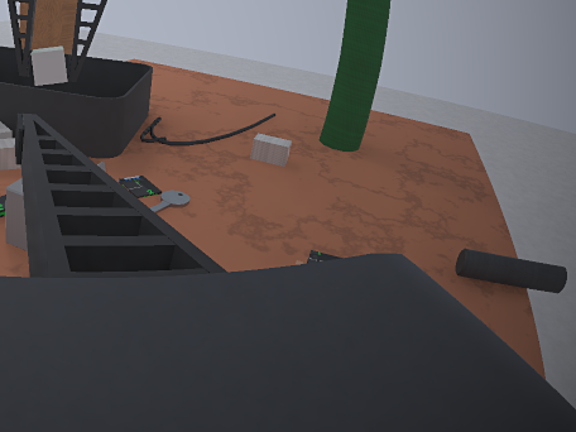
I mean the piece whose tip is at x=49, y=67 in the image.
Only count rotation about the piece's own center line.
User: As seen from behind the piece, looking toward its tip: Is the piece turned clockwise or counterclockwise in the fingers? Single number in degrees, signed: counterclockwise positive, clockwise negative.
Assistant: -13
